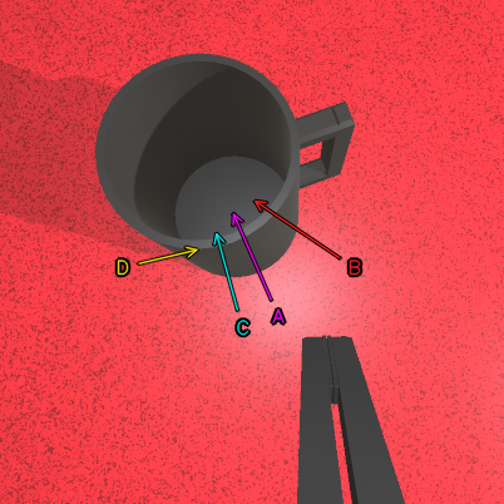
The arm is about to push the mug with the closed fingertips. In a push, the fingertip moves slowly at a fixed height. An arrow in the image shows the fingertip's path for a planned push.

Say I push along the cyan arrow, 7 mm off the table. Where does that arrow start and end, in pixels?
From [237, 310] to [216, 233]

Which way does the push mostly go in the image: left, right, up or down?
up

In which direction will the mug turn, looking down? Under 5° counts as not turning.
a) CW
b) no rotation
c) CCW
a
